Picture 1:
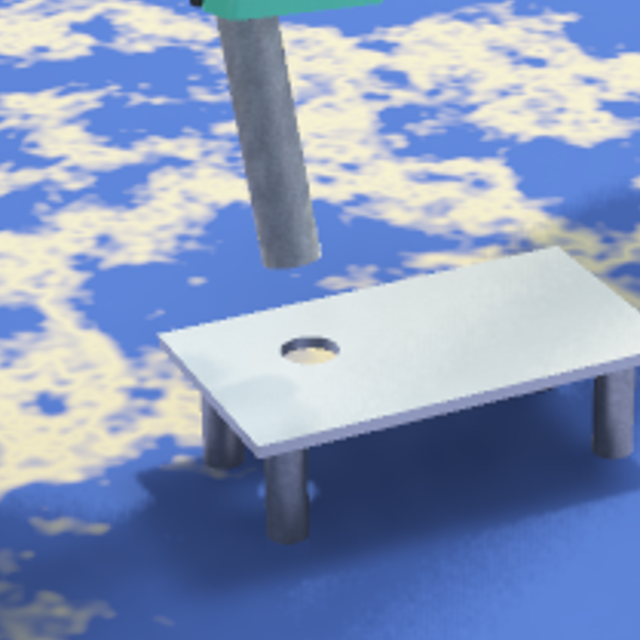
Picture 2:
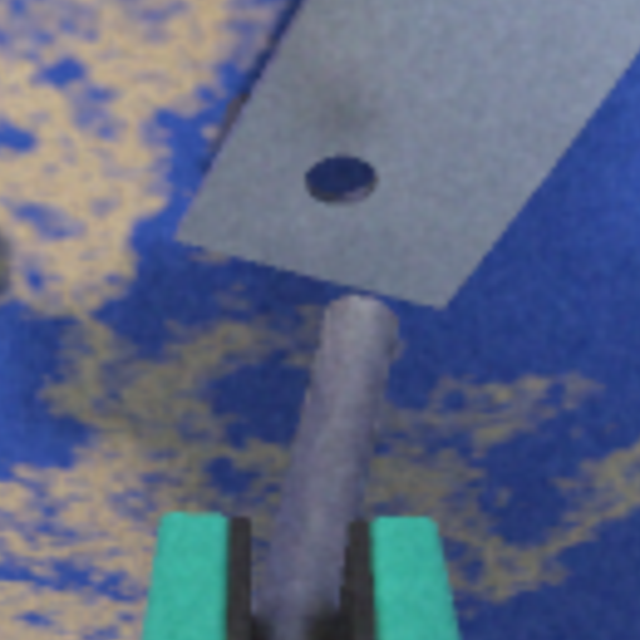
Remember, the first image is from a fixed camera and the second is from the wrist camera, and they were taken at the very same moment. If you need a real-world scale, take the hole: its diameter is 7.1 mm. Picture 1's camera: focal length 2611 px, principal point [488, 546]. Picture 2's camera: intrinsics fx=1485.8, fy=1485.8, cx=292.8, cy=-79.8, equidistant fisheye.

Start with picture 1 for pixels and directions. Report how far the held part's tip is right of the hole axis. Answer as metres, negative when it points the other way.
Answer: -0.0017
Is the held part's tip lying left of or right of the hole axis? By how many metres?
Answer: 0.0017 m left
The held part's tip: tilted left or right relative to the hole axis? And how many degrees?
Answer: 8 degrees right
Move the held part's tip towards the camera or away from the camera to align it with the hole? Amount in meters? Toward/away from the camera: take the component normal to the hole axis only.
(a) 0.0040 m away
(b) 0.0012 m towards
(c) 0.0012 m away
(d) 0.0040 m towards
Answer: a
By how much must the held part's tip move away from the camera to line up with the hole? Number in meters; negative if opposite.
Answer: 0.0040
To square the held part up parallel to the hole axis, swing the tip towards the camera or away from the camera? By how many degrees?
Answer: 8 degrees away
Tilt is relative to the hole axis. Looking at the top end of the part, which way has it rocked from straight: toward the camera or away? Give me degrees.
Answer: Away from the camera, 8°
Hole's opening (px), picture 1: [309, 350]
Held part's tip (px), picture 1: [291, 259]
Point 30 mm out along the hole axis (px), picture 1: [302, 111]
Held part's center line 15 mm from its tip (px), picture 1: [268, 131]
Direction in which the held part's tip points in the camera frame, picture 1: [0.14, 0.90, 0.41]
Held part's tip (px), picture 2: [361, 319]
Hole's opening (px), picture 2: [341, 181]
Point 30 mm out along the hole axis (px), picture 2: [351, 443]
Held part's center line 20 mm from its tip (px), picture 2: [321, 502]
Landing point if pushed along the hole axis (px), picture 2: [356, 209]
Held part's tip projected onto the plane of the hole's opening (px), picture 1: [295, 366]
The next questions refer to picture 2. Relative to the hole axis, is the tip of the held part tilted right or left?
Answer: Right
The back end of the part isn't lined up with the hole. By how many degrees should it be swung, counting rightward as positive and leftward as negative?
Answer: +12°
